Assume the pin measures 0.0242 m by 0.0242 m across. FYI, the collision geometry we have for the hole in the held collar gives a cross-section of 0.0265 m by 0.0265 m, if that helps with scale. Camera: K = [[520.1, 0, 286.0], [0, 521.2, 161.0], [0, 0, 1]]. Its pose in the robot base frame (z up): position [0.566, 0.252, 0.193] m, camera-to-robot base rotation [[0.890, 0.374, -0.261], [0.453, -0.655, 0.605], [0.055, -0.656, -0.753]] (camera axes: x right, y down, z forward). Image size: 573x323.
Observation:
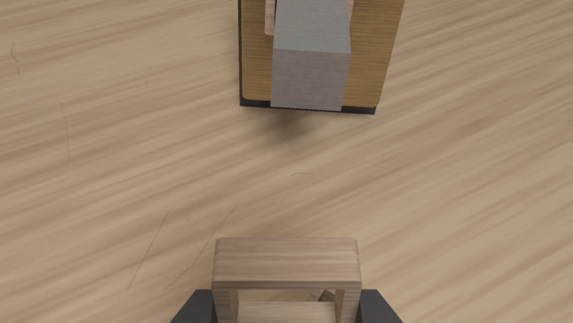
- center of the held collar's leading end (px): [286, 275]
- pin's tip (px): [308, 81]
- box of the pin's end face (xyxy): [270, 48, 351, 111]
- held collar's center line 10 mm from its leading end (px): [286, 310]
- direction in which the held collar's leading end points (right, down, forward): [0.00, -0.71, 0.70]
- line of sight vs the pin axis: 40°
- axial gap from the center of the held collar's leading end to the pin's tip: 64.2 mm
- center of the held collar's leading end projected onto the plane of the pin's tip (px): [293, 107]
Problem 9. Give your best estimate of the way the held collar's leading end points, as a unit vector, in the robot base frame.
[-0.45, 0.89, -0.06]
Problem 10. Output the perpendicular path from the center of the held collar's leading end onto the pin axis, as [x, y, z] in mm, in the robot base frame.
[3.9, 1.8, 11.7]
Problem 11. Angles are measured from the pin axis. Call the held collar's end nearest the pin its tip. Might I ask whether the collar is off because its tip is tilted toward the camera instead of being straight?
No
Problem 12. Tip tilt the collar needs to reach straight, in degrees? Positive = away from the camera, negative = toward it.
-3°
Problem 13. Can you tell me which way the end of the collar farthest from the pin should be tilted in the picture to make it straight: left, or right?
Left
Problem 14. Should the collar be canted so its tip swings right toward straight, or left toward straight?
Right
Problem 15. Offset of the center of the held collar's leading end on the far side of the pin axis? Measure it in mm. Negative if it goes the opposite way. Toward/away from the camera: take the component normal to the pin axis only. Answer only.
+11.5
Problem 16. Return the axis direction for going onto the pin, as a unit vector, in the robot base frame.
[-0.42, 0.91, 0.00]
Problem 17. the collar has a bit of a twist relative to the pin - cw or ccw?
ccw
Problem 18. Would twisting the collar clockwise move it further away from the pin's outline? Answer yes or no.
No
